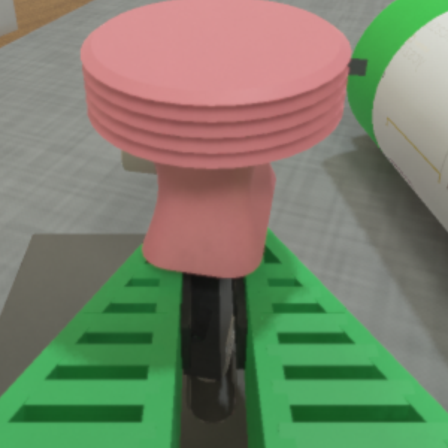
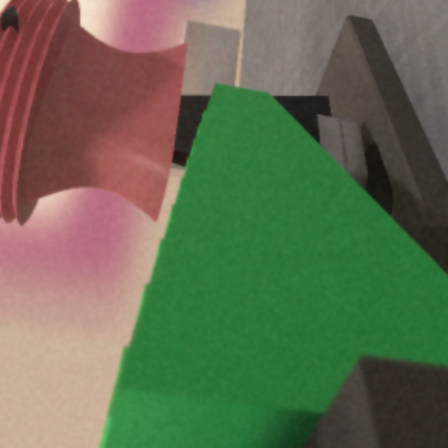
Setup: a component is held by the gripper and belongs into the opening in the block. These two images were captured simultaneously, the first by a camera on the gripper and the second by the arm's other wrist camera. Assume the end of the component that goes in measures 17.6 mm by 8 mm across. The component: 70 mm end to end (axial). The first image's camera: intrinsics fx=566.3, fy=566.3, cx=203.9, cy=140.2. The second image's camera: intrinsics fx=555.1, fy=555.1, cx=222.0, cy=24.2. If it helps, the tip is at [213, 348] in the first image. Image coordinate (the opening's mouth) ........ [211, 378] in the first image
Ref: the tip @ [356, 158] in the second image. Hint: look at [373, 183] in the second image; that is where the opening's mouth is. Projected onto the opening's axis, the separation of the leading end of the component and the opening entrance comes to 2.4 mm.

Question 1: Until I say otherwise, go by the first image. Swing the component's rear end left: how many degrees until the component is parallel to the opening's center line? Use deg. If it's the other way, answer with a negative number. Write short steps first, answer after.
Tip at [213, 348]
50 mm back along its center line: [215, 148]
If it were straight, that would be at [215, 148]
The difference has a component of 0.5 px left
At about 5.9 px/mm, that's 0.5 / 5.9 = 0.1 mm
Its rear end leans asin(0.1 / 50) = 0° that way
Answer: 0
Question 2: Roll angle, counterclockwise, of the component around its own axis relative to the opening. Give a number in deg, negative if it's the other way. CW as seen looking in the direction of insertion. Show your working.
Across its tip, its midline runs from [196, 345] to [231, 351]
Matched to the opening, that would run from [196, 348] to [231, 348]
So it's rolled about 12° clockwise
Answer: -12
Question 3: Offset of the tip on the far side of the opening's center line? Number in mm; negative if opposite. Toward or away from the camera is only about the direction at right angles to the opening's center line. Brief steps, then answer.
The first image: tip at [213, 348], opening at [211, 378]
The second image: tip at [356, 158], opening at [373, 183]
Let g be the gap along the axis, d the offset away from the first image's camera, and s the offset to the right in the first image
s ≈ 0.3 mm
In the first image it looks 6.0 mm out along the axis: 0.6 g + 0.8 d = 6.0
In the second image it looks 3.8 mm out along the axis: 0.92 g + 0.29 d - 0.28 s = 3.8
Solving: g = 2.4 mm, d = 5.7 mm
Answer: +5.7
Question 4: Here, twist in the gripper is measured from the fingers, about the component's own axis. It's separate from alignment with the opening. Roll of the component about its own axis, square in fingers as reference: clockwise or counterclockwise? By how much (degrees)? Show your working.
Across its tip, its midline runs from [196, 345] to [231, 351]
Square in the fingers, that would run from [196, 348] to [231, 348]
So it's rolled about 12° clockwise
Answer: 12 degrees clockwise
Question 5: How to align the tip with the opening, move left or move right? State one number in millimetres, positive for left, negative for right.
+0.3
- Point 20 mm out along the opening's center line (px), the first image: [212, 309]
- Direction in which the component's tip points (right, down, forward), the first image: [0.00, 0.86, 0.51]
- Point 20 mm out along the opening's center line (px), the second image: [273, 166]
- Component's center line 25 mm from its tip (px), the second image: [234, 137]
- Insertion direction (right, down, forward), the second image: [0.97, 0.19, 0.11]
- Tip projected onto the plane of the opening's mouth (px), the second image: [367, 160]
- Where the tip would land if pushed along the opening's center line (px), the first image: [213, 355]
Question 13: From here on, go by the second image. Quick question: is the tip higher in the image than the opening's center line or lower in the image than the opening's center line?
Higher
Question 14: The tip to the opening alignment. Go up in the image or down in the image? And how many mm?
4.1 mm down
